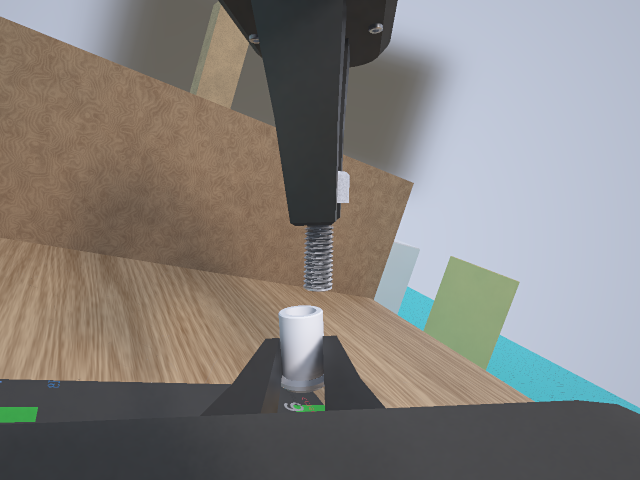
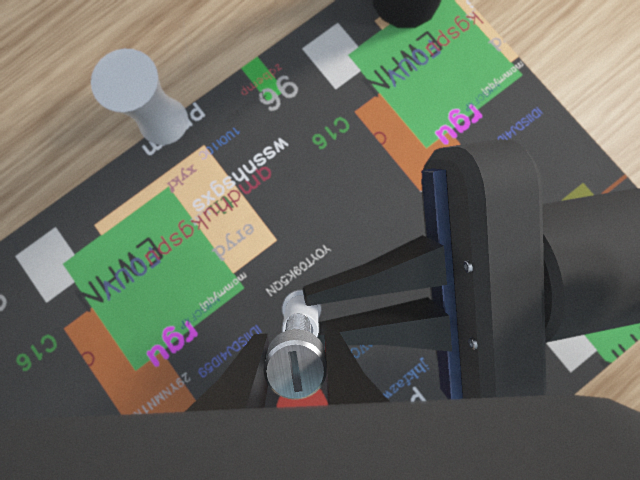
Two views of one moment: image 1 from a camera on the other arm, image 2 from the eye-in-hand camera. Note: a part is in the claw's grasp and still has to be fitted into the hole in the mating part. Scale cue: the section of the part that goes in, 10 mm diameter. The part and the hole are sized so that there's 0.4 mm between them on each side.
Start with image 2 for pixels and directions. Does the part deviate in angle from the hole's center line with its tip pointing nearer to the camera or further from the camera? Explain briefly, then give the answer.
If it were straight, the part would be seen about 25° from end-on
It's seen about 21° from end-on
Its rear end leans 25 - 21 = 4° nearer to the camera, so its tip points further from the camera
So: further
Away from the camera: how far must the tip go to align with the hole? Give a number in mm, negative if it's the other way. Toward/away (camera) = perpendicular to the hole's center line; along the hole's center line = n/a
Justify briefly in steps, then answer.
Image 2: tip at (298, 324), hole at (300, 330)
Image 1: tip at (317, 288), hole at (300, 311)
Let g be the gap along the axis, d the offset away from image 2's camera, and s the offset to the right in image 2
s ≈ -0.9 mm
In image 2 it looks -2.3 mm out along the axis: 0.43 g + 0.9 d + 0.01 s = -2.3
In image 1 it looks 7.2 mm out along the axis: 0.96 g + 0.07 d - 0.26 s = 7.2
Solving: g = 7.7 mm, d = -6.2 mm
So: 6.2
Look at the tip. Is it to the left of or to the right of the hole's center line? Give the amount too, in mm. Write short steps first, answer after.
Tip at (298, 324), hole at (300, 330)
Gap along the axis ≈ 7.7 mm
Pushed straight in, it lands at (299, 316)
Its miss has a component of 2.3 px to the left
Scale that way ≈ 2.42 px/mm
Offset = 2.3 / 2.42 = 1.0 mm
So: left, 1.0 mm
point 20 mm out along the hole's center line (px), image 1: (297, 252)
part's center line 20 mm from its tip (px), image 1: (319, 229)
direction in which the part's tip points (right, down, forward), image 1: [-0.02, 0.99, 0.12]
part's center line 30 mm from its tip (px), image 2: (296, 358)
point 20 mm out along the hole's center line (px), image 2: (298, 354)
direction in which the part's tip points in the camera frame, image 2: [-0.03, -0.15, 0.99]
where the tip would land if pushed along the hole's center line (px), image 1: (318, 310)
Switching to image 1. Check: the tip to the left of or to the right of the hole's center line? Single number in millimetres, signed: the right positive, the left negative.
6.2
